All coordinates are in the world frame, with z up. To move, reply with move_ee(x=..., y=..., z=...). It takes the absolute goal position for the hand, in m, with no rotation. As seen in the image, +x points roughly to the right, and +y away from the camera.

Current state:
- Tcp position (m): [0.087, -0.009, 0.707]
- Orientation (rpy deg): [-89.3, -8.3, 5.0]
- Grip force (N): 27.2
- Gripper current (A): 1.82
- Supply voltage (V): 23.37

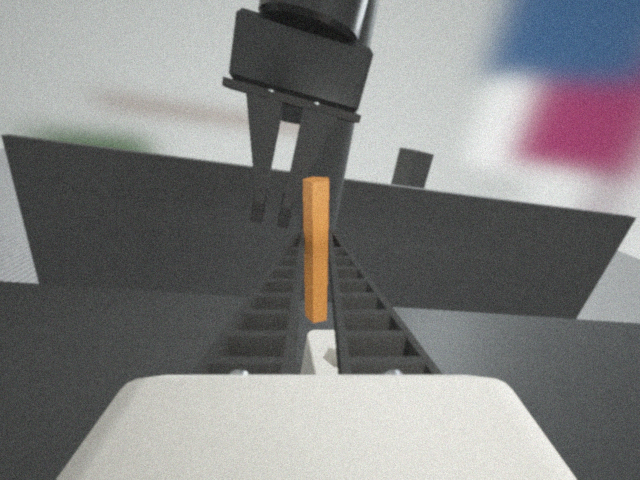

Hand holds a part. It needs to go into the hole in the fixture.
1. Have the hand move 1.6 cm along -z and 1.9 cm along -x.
move_ee(x=0.068, y=-0.009, z=0.691)
